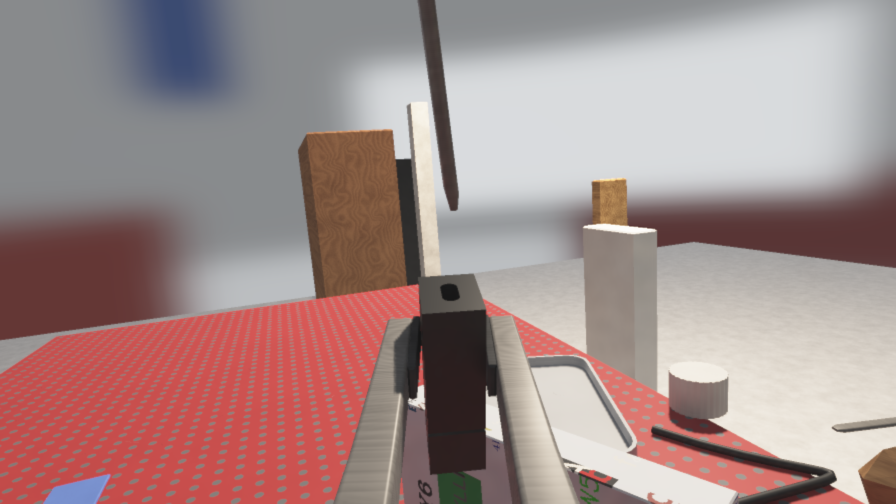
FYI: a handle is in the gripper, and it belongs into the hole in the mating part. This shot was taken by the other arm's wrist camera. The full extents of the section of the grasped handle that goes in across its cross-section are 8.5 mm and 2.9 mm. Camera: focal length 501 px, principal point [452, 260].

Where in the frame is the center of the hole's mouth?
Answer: [449, 292]
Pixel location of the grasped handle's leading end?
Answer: [453, 206]
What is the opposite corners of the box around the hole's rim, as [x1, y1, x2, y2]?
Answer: [440, 283, 459, 301]
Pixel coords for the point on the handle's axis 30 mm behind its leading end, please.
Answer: [434, 66]
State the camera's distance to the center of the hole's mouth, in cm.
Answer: 12.9 cm
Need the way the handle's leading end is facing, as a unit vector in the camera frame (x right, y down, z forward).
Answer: [0.12, 0.88, 0.46]
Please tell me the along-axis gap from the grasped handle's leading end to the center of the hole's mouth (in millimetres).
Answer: 24.4 mm
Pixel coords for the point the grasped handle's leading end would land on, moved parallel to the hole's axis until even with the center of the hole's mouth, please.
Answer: [455, 302]
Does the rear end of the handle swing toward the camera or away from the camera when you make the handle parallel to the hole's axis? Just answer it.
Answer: away
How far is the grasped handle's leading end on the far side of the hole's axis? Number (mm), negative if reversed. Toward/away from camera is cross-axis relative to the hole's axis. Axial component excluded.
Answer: -6.0
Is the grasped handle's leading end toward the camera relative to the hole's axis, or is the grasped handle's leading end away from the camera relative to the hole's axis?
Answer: toward
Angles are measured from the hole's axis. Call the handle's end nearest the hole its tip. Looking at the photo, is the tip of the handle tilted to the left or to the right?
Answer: To the right.
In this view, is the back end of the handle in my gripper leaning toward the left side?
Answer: Yes
